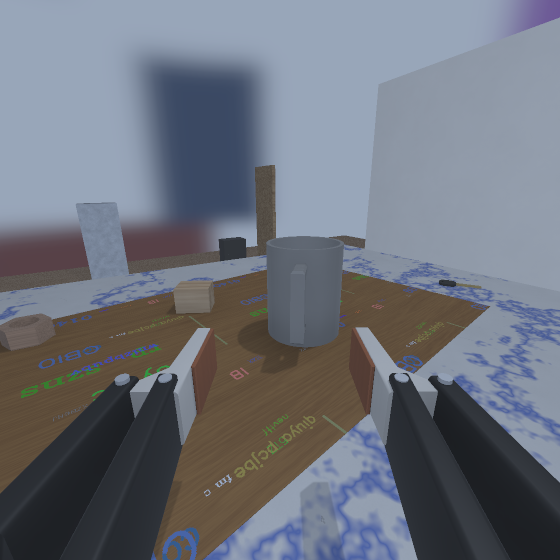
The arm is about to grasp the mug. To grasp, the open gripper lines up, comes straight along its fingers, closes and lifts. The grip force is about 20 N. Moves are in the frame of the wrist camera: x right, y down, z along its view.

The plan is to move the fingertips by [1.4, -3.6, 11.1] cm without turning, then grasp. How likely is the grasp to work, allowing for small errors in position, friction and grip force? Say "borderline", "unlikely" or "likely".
likely

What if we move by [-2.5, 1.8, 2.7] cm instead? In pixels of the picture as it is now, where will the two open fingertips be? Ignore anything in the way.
[185, 367] and [298, 366]

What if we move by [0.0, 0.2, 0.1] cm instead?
[216, 352] and [349, 352]
